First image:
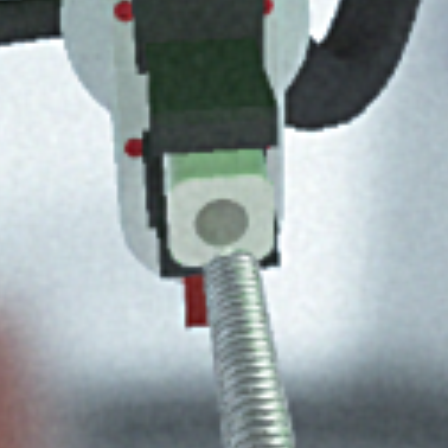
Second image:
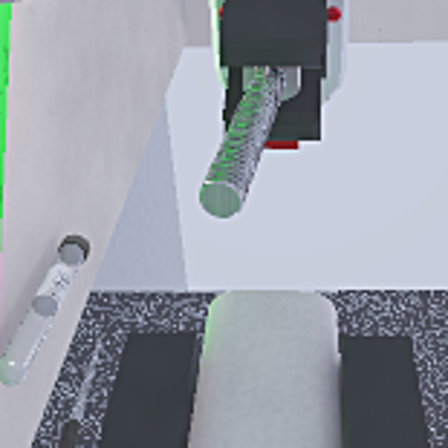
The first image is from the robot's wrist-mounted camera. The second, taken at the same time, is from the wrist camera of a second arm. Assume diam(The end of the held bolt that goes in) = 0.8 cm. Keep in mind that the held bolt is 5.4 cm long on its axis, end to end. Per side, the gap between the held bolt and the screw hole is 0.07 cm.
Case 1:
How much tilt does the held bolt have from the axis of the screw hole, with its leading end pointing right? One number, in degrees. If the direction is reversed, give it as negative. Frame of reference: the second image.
-8.2
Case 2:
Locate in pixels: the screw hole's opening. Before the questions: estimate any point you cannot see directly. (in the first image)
[221, 223]
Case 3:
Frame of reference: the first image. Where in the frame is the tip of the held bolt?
[231, 269]
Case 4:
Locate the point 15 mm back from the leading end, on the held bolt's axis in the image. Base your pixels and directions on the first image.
[244, 349]
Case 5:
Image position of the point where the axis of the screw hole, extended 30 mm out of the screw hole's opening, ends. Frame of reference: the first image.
[239, 327]
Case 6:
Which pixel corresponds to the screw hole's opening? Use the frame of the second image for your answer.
[273, 339]
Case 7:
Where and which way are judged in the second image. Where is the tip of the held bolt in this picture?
[220, 200]
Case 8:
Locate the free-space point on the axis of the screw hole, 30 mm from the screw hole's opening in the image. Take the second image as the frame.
[278, 207]
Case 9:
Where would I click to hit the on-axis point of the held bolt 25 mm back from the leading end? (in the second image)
[249, 128]
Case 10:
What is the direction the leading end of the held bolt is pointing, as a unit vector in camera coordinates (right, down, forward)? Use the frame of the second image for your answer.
[-0.16, 0.41, -0.90]
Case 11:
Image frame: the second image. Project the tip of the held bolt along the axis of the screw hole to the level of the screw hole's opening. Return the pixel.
[199, 333]
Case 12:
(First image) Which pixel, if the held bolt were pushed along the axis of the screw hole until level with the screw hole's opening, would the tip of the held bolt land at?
[214, 170]
